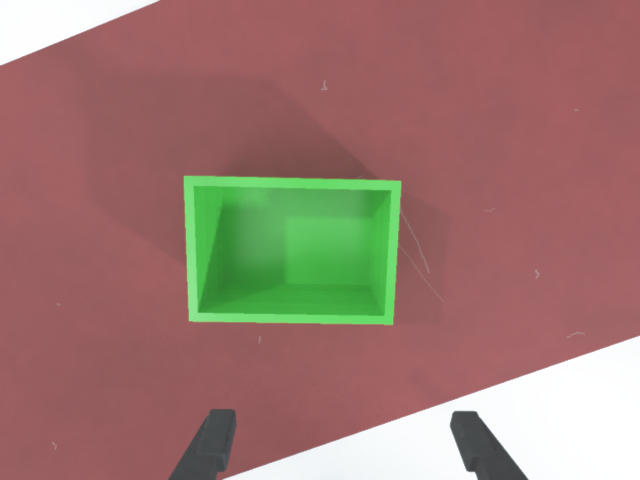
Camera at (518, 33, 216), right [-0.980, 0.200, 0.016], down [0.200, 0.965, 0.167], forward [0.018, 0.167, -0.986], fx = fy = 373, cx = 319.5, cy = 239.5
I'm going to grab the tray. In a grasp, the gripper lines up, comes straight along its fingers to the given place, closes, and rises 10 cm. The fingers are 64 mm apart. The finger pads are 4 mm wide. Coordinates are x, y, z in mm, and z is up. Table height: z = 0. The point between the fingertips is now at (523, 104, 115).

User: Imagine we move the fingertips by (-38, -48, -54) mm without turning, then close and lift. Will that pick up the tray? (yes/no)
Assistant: no

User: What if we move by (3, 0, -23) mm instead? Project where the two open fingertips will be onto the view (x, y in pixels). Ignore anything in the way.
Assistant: (242, 377) and (420, 378)
